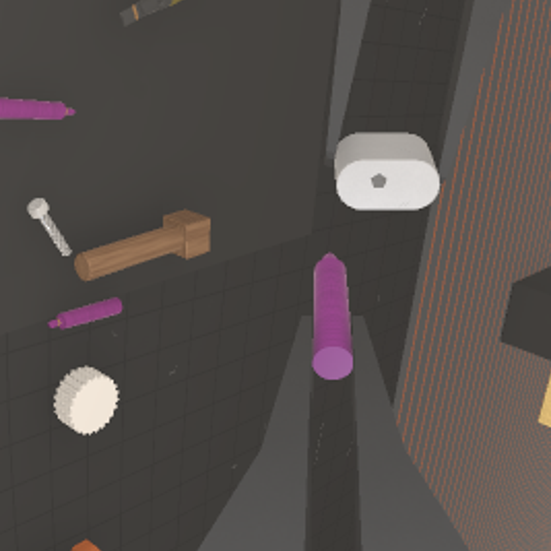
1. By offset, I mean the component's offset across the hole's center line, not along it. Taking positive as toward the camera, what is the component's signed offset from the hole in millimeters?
-18.6 mm
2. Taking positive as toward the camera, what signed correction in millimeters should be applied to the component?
+18.6 mm
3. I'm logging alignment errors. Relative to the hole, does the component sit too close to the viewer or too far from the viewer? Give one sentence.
It sits too far from the viewer.
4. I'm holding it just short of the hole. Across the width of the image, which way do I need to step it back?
To the right.
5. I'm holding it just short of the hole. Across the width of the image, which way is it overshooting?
To the left.
